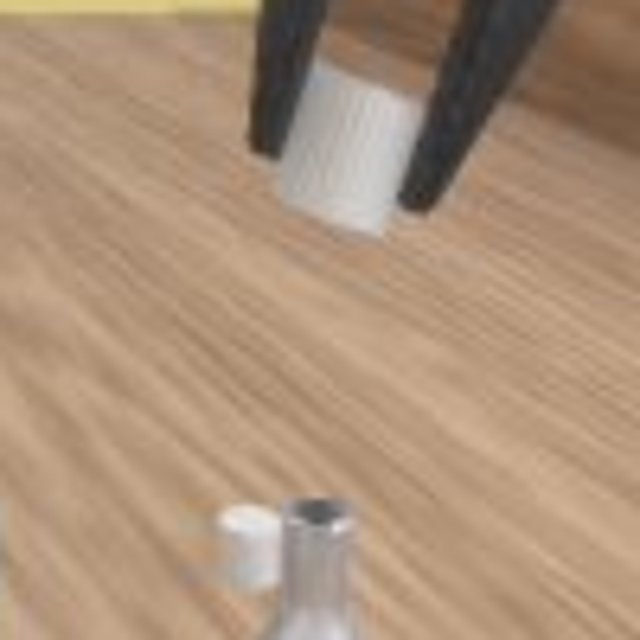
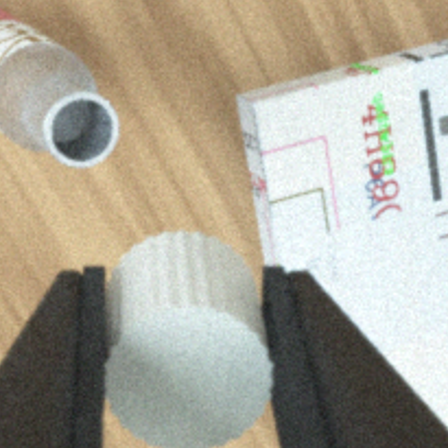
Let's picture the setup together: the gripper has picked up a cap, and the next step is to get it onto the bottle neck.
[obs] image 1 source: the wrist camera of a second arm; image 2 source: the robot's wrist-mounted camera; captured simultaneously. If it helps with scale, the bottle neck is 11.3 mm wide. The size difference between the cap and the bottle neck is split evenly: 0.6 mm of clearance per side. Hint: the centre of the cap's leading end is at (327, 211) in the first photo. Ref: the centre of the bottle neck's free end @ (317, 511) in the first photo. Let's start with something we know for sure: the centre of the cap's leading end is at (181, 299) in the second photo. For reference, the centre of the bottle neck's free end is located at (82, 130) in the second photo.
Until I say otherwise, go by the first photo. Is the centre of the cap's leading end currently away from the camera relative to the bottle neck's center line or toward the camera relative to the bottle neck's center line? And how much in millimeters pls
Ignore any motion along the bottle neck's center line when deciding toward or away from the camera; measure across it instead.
11.5 mm away
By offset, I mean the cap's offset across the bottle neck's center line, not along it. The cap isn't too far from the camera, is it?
Yes, it is.
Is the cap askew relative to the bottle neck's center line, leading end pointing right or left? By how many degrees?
16° left
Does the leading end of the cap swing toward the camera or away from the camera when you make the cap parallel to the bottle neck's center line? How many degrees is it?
8° away
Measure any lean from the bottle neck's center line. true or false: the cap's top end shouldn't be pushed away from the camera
true
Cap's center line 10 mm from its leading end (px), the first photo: (350, 143)
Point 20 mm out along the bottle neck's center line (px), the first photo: (324, 387)
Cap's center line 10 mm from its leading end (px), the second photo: (184, 342)
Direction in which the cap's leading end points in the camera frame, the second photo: [0.00, -0.39, 0.92]
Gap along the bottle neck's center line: 42.3 mm
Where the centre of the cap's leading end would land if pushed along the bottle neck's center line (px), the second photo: (91, 206)
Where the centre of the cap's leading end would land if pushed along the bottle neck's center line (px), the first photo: (314, 480)
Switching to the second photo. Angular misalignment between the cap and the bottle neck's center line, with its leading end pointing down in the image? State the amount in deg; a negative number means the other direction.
-8
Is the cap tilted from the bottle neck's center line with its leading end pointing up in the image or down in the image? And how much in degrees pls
8° up
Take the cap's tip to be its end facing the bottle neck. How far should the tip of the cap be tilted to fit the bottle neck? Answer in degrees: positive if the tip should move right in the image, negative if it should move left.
-15°
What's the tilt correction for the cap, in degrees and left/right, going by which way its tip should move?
15° left
